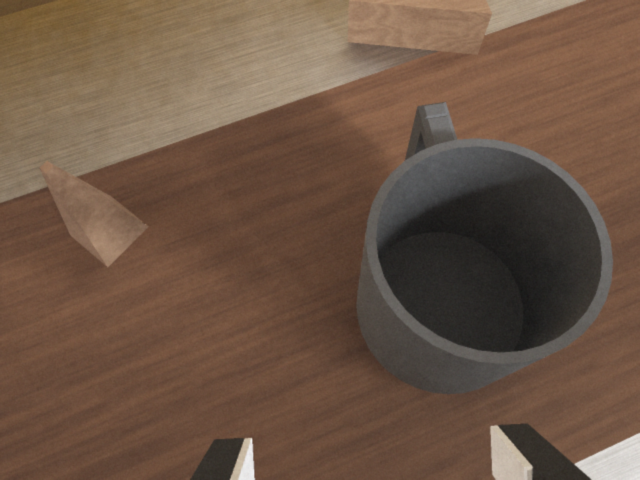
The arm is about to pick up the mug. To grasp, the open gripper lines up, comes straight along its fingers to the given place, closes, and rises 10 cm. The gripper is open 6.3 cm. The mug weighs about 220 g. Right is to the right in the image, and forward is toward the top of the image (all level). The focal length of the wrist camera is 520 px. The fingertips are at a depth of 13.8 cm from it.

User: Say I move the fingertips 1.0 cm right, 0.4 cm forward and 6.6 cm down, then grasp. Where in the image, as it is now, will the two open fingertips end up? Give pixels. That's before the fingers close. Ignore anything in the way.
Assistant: [303, 450] and [467, 442]

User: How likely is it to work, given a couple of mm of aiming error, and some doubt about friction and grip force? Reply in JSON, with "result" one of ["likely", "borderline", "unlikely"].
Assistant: {"result": "unlikely"}

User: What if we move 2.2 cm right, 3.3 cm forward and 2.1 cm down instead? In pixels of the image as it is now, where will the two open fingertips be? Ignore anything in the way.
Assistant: [336, 351] and [529, 341]

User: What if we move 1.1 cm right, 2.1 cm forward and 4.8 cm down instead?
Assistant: [305, 398] and [477, 389]
